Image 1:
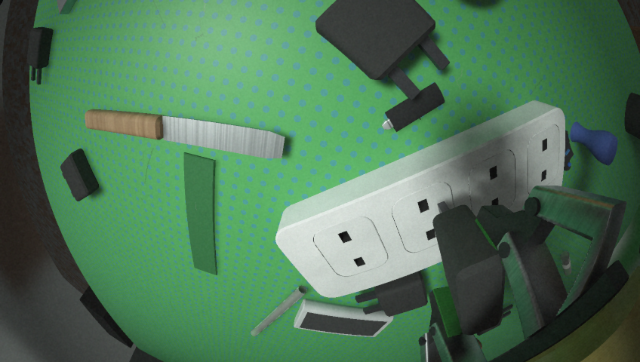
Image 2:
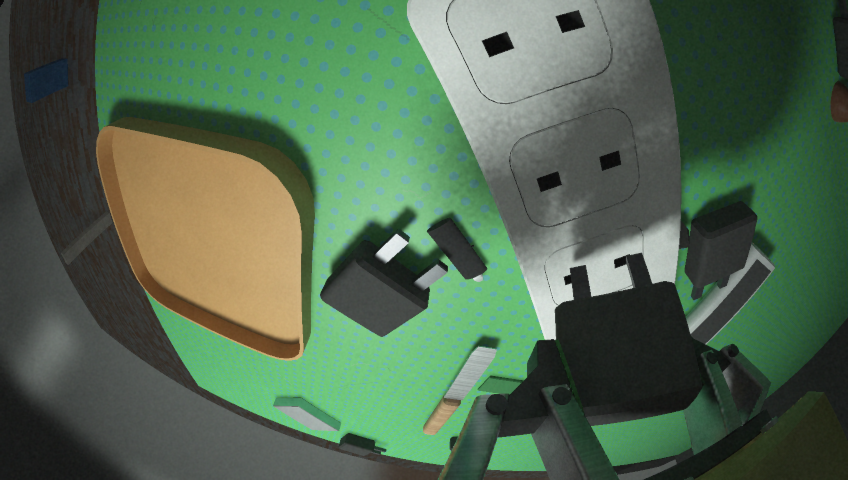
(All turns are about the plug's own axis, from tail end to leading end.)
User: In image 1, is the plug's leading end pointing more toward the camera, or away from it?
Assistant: away

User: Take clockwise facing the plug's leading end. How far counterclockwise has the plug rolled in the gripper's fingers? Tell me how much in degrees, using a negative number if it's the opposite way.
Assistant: -30

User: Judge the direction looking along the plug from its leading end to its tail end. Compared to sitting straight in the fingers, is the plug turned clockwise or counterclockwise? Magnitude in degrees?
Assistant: 30° clockwise

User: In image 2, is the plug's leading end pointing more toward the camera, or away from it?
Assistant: away

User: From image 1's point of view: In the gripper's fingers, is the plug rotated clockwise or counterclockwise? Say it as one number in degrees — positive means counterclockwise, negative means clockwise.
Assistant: +30

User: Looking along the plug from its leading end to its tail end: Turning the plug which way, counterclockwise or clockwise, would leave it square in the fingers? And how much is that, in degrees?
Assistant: 30° counterclockwise
